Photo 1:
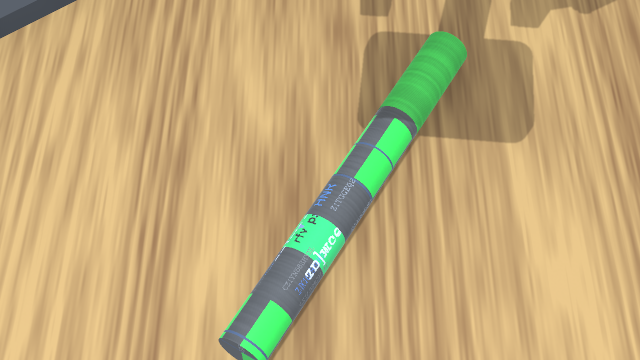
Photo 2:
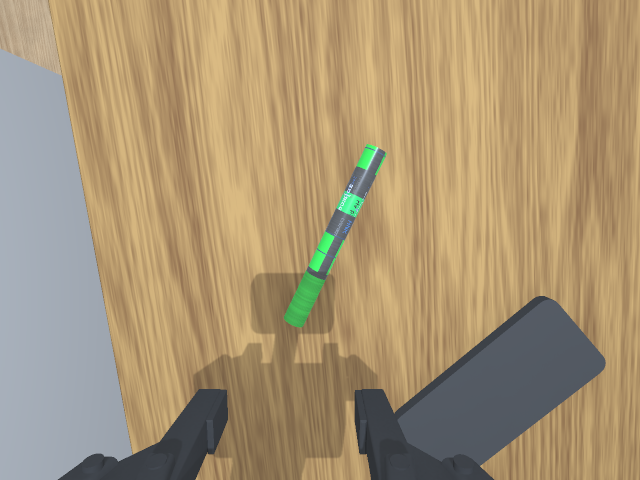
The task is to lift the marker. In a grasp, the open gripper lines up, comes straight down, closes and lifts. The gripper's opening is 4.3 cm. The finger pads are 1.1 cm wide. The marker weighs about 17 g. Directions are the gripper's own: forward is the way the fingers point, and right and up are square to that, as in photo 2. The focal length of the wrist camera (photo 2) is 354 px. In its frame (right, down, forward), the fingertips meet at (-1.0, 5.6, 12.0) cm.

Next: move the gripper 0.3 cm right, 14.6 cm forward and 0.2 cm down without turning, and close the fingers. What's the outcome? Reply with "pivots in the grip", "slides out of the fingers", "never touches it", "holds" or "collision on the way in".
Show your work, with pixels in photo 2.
Open fingertips: (283, 289) and (340, 289)
Their height above the table: 0.7 cm
Way in: clear.
The fingers overlap it by 0.9 cm from their tips.
Width at the pads: 2.1 cm
Once gripped, the pads press on it head-on.
Weight: about 17 g
Center of mass: (333, 238), 4.2 cm horizontally from the middle of where it's gripped
The pads can hold that.
Answer: holds
